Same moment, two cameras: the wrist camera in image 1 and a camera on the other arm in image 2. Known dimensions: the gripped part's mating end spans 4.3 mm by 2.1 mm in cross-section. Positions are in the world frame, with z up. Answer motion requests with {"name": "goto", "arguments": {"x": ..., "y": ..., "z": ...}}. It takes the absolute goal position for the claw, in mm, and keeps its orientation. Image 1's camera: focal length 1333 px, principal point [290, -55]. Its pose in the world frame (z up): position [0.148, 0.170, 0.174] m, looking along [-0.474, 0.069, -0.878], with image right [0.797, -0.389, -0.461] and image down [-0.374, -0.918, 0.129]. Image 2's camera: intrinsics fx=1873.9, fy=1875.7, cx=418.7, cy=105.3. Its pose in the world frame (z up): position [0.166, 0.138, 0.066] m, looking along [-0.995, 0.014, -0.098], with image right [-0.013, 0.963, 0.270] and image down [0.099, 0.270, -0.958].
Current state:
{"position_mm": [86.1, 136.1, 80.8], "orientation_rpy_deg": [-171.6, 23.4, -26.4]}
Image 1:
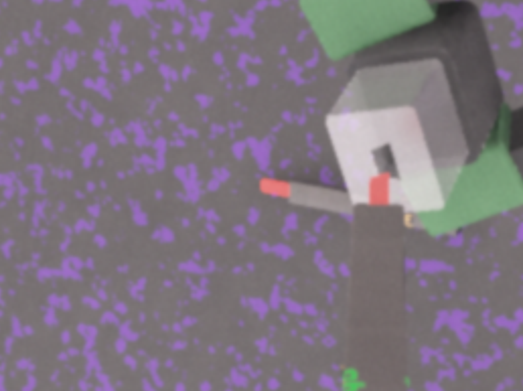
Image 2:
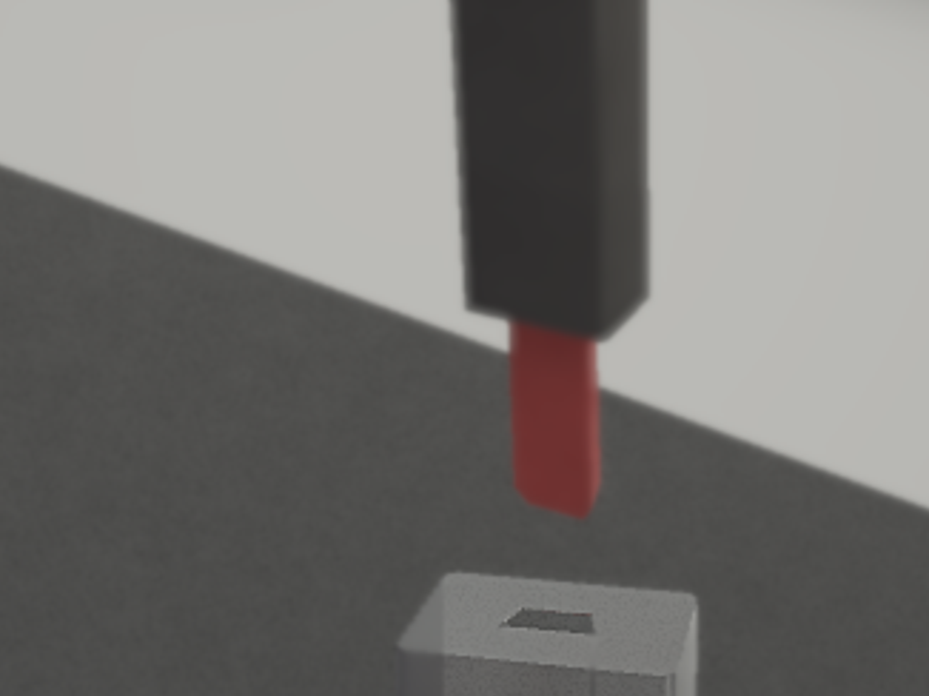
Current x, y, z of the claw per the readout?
[86.1, 136.1, 80.8]

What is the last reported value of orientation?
[-171.6, 23.4, -26.4]

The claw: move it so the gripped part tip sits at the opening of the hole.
{"name": "goto", "arguments": {"x": 84.5, "y": 137.5, "z": 74.3}}
